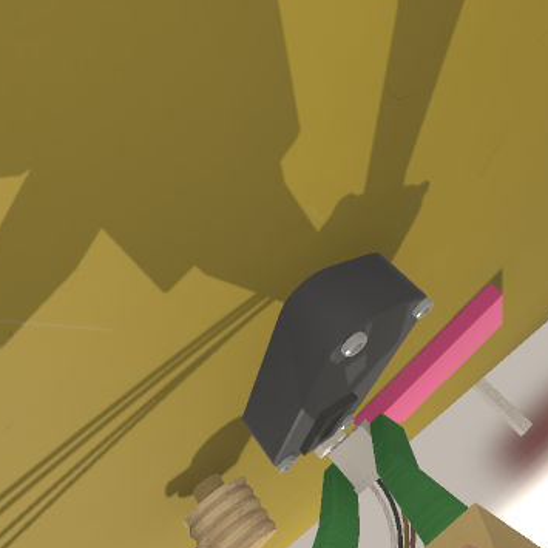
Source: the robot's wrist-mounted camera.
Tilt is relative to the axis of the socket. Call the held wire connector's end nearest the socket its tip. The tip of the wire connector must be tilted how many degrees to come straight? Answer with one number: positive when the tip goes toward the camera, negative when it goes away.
-14°
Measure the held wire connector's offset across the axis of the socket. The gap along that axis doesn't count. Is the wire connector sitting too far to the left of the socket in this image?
No
